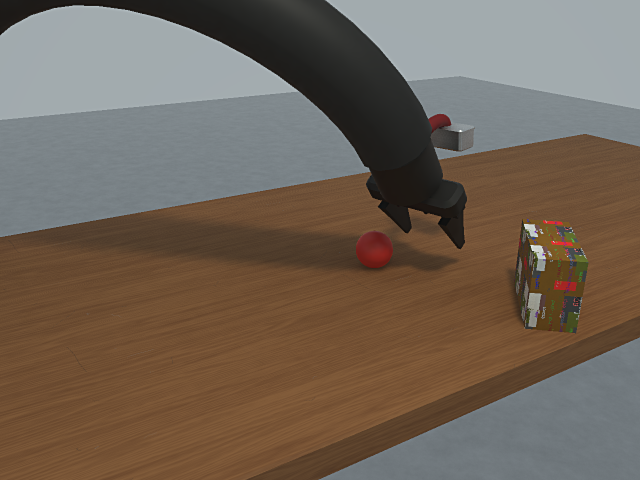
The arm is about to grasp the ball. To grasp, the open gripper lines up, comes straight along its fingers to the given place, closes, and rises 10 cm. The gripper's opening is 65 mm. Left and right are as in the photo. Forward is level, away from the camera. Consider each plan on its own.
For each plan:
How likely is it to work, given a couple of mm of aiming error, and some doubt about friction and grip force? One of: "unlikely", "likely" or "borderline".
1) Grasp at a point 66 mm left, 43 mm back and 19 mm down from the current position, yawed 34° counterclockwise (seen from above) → unlikely
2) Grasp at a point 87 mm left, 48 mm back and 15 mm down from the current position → unlikely
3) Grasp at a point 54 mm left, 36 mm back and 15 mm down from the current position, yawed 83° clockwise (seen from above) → likely
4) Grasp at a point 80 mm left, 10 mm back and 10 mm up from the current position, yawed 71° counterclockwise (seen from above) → unlikely
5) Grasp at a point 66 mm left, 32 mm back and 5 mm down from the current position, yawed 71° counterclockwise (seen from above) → likely
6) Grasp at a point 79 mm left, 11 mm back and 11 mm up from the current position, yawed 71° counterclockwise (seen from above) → unlikely
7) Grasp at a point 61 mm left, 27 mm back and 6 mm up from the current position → borderline
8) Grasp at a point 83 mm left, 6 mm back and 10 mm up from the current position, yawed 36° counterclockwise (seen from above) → unlikely
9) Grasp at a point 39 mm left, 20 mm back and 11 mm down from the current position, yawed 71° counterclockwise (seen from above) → unlikely
